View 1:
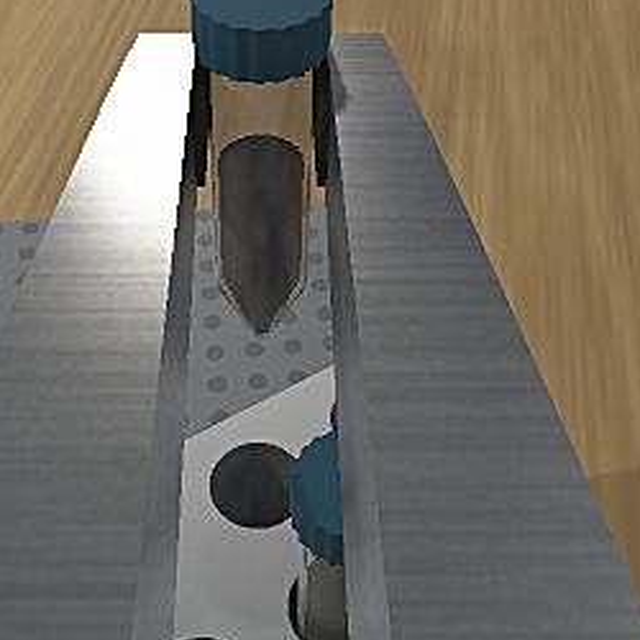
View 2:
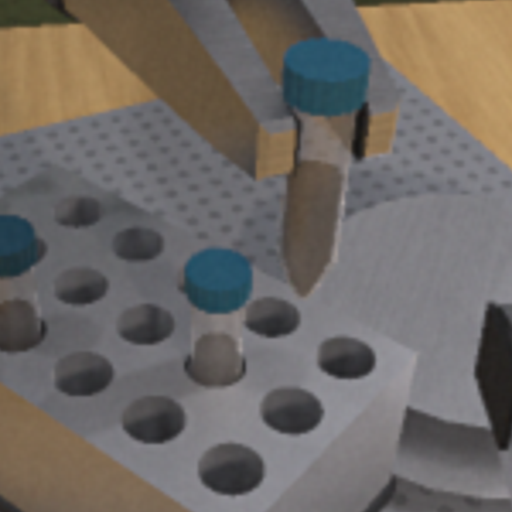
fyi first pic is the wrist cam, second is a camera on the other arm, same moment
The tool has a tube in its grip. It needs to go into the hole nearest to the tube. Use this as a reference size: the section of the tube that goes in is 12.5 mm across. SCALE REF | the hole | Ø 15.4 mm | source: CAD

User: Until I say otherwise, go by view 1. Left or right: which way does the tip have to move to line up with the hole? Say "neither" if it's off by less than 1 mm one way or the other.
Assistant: neither
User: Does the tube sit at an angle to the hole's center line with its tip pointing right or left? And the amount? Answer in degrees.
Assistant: 0°
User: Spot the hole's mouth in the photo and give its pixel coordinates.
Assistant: (257,484)
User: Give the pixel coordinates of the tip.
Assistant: (261,330)
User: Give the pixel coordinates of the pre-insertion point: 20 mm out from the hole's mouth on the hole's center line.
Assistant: (257,406)
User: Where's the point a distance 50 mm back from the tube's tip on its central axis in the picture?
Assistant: (261,35)
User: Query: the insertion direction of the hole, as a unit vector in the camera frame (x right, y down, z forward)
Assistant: [0.00, 0.80, 0.60]
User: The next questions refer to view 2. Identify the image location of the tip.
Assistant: (302,296)
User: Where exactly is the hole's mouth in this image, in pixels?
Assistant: (291,410)
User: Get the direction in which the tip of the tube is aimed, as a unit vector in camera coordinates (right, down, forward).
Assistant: [-0.02, 0.72, 0.69]
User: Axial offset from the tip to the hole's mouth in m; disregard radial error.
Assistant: 0.037 m
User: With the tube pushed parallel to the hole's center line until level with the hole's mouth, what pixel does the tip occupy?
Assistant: (289,411)
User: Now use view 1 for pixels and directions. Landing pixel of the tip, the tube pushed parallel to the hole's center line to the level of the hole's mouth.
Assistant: (261,483)
